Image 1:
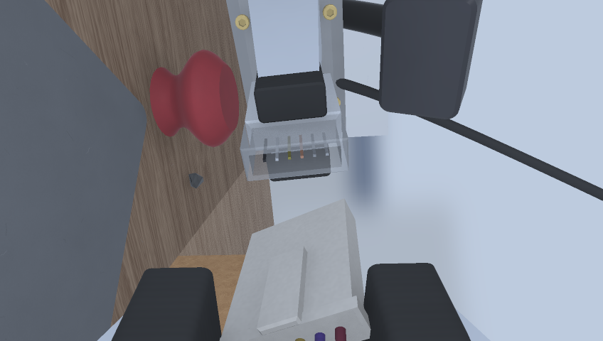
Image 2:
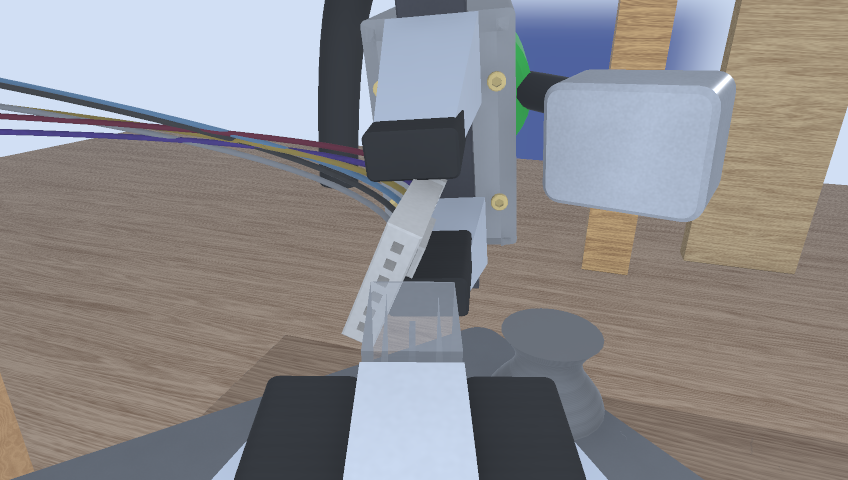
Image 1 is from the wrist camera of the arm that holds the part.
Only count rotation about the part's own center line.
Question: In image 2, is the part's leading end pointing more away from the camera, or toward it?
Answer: Toward
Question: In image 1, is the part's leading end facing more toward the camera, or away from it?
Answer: Away
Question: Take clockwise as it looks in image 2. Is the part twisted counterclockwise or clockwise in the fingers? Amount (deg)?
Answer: Clockwise, 27 deg
